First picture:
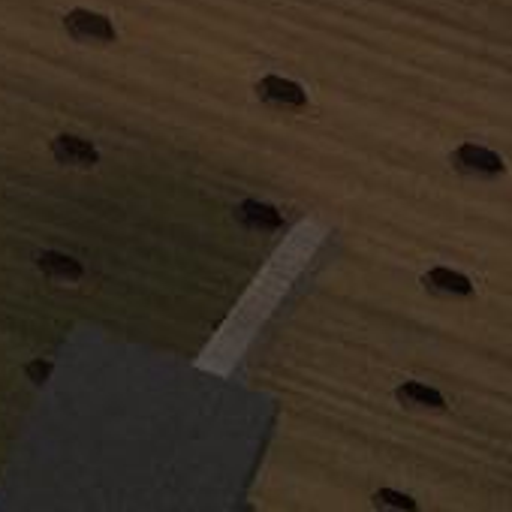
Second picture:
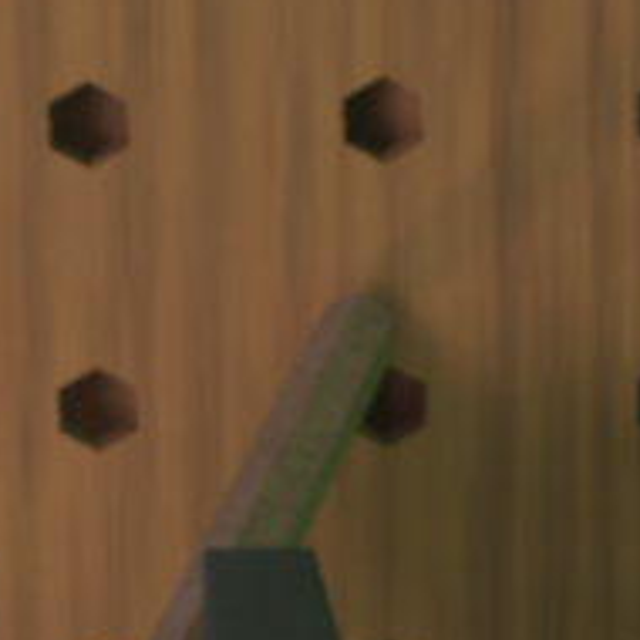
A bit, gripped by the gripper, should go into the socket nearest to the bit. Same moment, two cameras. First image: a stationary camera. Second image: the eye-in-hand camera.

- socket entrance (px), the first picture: [259, 219]
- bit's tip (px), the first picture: [316, 236]
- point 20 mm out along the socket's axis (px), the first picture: [181, 392]
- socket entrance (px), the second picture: [386, 405]
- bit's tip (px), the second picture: [361, 324]
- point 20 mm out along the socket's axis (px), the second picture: [413, 585]
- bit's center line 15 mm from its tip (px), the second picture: [291, 464]
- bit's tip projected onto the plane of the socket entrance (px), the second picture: [360, 319]
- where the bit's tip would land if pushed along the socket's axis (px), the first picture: [319, 229]
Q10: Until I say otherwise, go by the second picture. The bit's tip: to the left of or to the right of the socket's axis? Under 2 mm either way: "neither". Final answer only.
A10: neither
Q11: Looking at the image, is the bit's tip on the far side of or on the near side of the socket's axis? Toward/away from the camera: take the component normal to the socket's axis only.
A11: near side
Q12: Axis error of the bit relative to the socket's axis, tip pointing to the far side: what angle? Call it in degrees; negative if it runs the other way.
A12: -3
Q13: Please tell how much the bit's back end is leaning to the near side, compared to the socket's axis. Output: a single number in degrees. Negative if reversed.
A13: -3
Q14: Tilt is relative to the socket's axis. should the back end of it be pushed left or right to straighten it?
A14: right
